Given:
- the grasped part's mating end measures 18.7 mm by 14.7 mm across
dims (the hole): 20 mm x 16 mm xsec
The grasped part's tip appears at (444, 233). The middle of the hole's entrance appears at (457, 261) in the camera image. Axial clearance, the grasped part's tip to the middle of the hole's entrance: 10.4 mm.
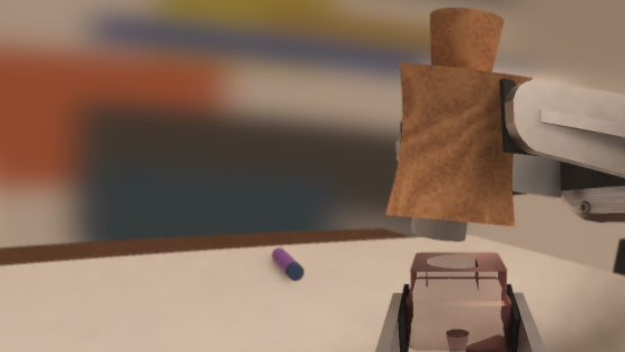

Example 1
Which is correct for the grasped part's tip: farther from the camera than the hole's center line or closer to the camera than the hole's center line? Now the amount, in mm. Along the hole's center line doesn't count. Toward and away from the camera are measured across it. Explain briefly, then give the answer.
Tip at (444, 233), hole at (457, 261)
Gap along the axis ≈ 10.4 mm
Pushed straight in, it lands at (444, 269)
Its miss has a component of 8.6 px closer to the camera
Scale that way ≈ 0.74 px/mm
Offset = 8.6 / 0.74 = 11.6 mm
=> 11.6 mm closer

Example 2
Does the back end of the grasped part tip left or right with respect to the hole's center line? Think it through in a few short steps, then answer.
Tip at (444, 233)
50 mm back along its center line: (462, 56)
If it were straight, that would be at (444, 57)
The difference has a component of 18.5 px right
At about 3.64 px/mm, that's 18.5 / 3.64 = 5.1 mm
Its back end leans asin(5.1 / 50) = 6° that way, so its tip points left
=> right

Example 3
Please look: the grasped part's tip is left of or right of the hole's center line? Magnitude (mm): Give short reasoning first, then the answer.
Tip at (444, 233), hole at (457, 261)
Gap along the axis ≈ 10.4 mm
Pushed straight in, it lands at (444, 269)
Its miss has a component of 13.6 px left
Scale that way ≈ 3.34 px/mm
Offset = 13.6 / 3.34 = 4.1 mm
=> 4.1 mm left

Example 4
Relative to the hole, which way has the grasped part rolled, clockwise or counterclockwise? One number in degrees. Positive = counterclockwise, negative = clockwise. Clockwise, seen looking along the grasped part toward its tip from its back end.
+3

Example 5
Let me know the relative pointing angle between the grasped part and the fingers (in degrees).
90
